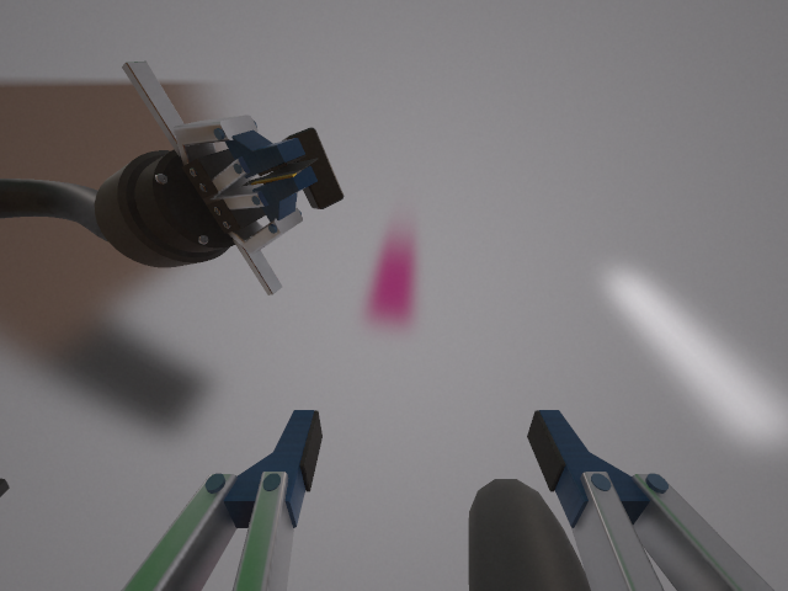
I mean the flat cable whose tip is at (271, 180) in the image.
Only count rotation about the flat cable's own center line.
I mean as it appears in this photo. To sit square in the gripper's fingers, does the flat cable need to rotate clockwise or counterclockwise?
Counterclockwise
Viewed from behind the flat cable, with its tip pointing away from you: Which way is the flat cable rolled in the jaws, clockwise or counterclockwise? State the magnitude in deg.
Counterclockwise, 8.7 degrees
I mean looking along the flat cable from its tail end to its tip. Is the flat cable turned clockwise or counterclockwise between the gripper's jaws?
Counterclockwise
